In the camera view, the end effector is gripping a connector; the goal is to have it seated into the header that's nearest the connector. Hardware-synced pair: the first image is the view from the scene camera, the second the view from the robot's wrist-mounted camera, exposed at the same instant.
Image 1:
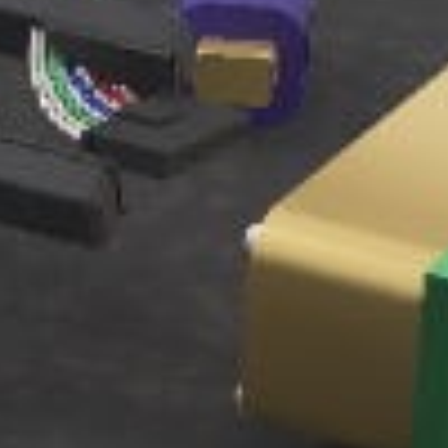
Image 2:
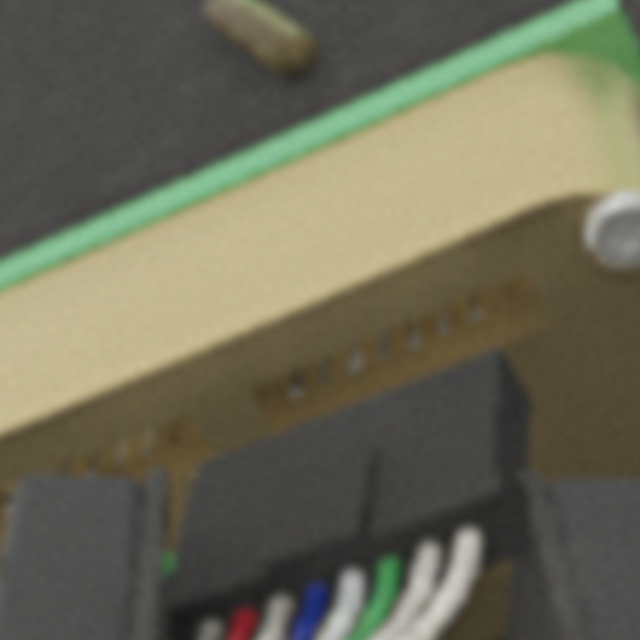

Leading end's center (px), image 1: [209, 146]
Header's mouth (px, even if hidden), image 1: [318, 211]
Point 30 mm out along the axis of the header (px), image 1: [172, 172]
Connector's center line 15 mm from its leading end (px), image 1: [142, 129]
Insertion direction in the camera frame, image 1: [0.86, 0.23, -0.45]
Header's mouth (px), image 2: [399, 357]
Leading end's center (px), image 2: [361, 430]
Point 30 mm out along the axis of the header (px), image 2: [401, 545]
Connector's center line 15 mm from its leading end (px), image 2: [342, 553]
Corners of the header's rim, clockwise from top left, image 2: [249, 388], [524, 271], [551, 323], [278, 438]
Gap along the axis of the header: 23 mm
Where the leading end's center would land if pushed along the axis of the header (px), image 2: [363, 297]
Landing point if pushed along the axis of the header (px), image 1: [321, 176]
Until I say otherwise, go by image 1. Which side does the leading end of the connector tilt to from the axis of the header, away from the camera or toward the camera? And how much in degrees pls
Toward, 7 deg
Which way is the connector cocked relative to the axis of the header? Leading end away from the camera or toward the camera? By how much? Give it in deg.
Toward, 7 deg
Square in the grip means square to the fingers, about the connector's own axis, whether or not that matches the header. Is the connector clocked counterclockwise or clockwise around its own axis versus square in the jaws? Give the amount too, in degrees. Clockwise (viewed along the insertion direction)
Counterclockwise, 32 deg
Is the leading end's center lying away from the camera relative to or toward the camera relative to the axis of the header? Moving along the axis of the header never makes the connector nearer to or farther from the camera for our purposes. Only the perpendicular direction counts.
Toward
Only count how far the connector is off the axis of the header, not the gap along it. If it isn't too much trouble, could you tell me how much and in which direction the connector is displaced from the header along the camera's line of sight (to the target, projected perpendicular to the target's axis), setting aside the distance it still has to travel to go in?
3 mm toward the camera
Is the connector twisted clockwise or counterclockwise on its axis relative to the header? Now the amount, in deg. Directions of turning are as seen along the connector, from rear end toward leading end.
Counterclockwise, 3 deg
